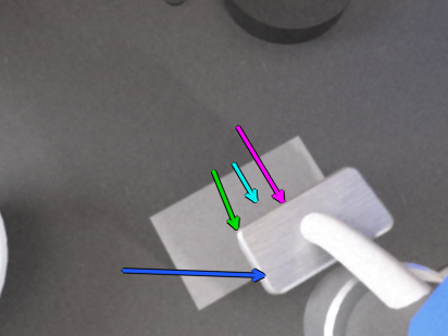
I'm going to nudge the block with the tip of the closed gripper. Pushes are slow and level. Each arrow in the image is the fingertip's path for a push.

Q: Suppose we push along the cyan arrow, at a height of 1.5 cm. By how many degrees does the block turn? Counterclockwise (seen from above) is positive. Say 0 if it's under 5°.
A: -19

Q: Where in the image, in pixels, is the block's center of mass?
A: (243, 225)
